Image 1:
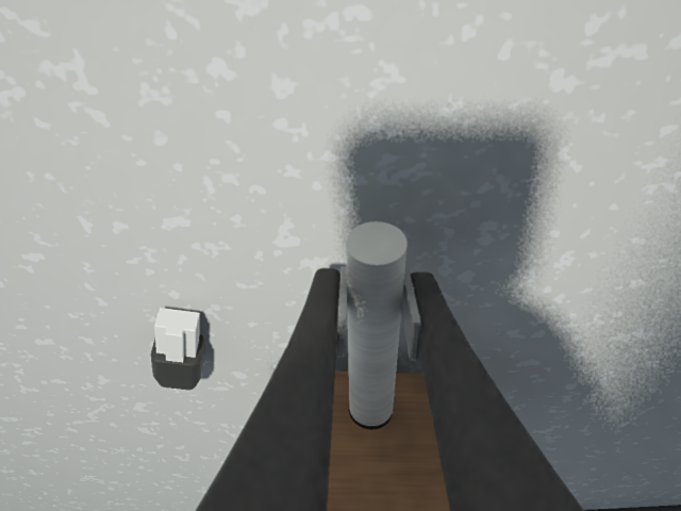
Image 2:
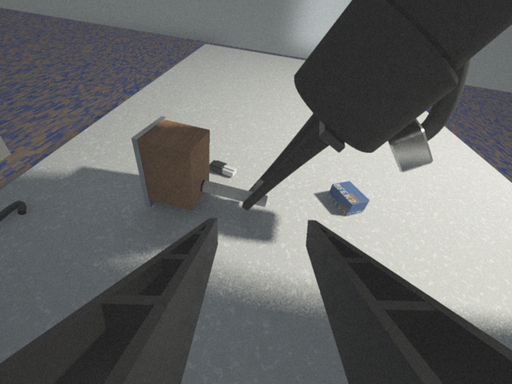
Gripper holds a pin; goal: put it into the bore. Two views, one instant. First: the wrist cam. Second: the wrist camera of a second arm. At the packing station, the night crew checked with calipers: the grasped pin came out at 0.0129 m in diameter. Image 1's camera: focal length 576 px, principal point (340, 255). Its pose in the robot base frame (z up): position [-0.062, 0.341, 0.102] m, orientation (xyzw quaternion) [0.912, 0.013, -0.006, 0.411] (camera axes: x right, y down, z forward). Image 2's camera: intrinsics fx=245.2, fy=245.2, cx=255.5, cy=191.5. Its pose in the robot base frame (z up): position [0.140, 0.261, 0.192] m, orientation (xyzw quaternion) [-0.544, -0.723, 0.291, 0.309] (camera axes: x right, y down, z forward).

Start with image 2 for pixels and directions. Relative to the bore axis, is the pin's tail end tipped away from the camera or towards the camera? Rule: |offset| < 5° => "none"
none

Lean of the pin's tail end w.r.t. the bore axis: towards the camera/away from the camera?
away

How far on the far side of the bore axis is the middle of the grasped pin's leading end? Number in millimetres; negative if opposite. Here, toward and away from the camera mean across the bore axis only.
-0.1

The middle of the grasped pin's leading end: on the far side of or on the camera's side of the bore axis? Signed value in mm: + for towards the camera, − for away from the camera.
+0.1

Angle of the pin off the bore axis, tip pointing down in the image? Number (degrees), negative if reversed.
0
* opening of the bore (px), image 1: (370, 408)
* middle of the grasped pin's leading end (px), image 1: (371, 405)
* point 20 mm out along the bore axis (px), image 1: (375, 374)
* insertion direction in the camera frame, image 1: [-0.02, 0.66, 0.75]
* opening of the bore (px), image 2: (202, 185)
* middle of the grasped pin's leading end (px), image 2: (204, 185)
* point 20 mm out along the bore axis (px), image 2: (220, 190)
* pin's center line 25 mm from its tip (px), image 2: (227, 191)
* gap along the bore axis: 2.2 mm
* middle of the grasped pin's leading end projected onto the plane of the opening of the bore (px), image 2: (202, 185)
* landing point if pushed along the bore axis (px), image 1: (370, 409)

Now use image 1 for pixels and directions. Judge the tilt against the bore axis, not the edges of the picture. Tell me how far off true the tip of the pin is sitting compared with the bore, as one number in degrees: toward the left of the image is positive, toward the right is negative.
-3°

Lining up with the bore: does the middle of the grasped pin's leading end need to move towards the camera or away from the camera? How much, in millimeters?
0.2 mm away

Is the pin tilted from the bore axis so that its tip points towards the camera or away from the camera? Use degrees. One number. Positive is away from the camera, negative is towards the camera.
-2

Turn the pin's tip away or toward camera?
away
